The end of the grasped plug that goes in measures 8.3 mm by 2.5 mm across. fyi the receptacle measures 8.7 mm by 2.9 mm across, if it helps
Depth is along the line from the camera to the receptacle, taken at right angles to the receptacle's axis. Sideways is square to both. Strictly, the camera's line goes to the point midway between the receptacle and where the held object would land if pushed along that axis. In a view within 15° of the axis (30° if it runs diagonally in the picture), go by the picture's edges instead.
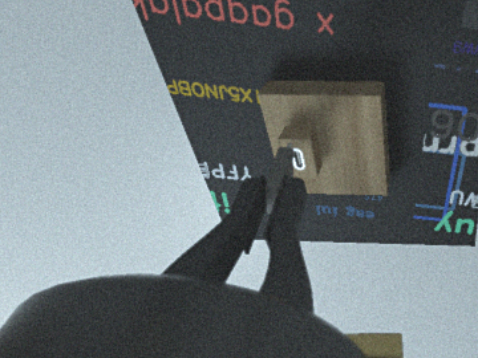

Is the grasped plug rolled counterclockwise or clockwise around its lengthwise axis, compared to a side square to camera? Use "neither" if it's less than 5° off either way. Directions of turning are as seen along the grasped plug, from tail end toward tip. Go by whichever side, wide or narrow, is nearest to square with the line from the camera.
Counterclockwise
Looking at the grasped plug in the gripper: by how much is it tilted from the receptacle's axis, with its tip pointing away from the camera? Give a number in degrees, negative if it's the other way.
-3
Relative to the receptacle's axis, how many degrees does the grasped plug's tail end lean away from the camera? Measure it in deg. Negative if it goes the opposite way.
3
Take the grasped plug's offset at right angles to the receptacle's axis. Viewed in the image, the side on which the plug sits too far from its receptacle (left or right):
Left
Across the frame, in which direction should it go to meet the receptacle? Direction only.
right
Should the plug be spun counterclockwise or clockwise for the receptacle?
Counterclockwise
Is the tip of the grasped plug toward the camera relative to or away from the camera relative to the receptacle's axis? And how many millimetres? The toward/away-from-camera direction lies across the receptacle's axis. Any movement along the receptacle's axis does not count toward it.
Toward, 5.2 mm
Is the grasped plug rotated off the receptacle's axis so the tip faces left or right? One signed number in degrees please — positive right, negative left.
-5
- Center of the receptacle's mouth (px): (298, 159)
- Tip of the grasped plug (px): (290, 150)
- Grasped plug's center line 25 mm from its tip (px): (275, 194)
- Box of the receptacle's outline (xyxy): [293, 150, 302, 168]
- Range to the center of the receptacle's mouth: 18.0 cm
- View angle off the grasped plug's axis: 40°
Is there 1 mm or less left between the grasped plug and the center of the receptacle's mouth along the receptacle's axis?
No
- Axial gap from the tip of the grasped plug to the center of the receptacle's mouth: 4.0 mm
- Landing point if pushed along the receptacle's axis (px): (293, 145)
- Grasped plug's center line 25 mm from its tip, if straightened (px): (270, 190)
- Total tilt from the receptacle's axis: 5°
